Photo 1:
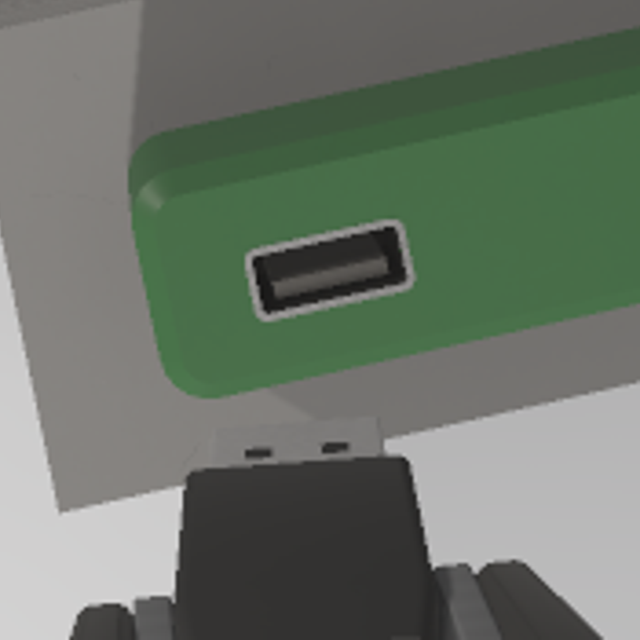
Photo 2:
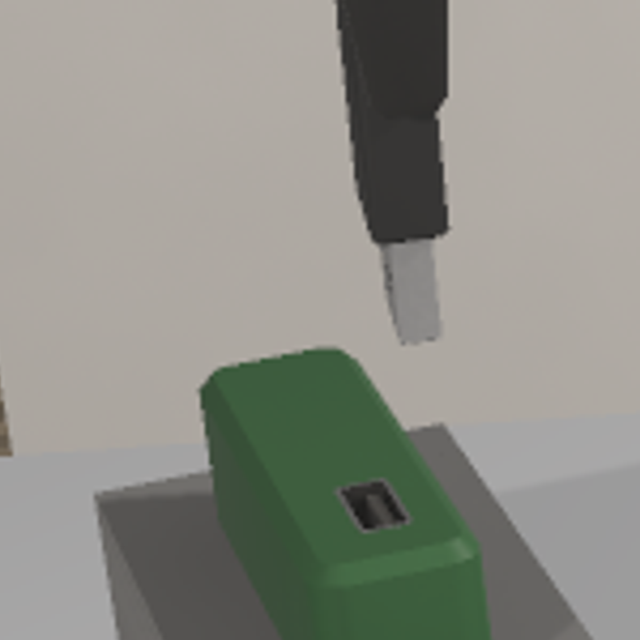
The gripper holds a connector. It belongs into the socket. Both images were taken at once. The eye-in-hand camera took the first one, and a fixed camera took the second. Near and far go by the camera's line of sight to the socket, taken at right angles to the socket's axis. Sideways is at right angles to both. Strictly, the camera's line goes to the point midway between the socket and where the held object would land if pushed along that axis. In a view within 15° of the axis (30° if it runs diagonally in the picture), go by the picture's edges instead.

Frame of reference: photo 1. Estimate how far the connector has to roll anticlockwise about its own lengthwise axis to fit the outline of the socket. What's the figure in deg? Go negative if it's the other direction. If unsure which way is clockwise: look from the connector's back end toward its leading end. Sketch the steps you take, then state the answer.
Across its leading end, its midline runs from (214,459) to (382,446)
Matched to the socket, that would run from (215,468) to (380,436)
So it's rolled about 7° clockwise
=> +7
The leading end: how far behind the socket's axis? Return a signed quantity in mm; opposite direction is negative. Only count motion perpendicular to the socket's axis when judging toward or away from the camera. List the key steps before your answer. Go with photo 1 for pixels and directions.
Photo 1: leading end at (298,452), socket at (329,269)
Photo 2: leading end at (413,318), socket at (373,505)
Let g be the gap along the axis, d the offset away from photo 1's camera, and s the offset to the right in photo 1
s ≈ -7.2 mm
In photo 1 it looks 10.3 mm out along the axis: 0.27 g + 0.96 d + 0.07 s = 10.3
In photo 2 it looks 18.8 mm out along the axis: 0.92 g + 0.12 d + 0.37 s = 18.8
Solving: g = 22.7 mm, d = 4.9 mm
=> +4.9
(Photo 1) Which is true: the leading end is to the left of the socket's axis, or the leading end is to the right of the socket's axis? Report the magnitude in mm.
left, 7.2 mm
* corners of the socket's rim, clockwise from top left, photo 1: (250,257), (396,224), (408,282), (263,314)
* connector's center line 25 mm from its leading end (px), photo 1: (307,610)
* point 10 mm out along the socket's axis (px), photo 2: (361,420)
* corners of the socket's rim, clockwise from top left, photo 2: (339,489), (382,480), (408,521), (364,530)
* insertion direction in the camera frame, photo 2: [0.10, 0.89, 0.45]
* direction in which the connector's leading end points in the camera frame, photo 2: [0.07, 0.85, 0.52]
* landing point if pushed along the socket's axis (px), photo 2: (439,516)
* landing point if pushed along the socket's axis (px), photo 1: (269,356)
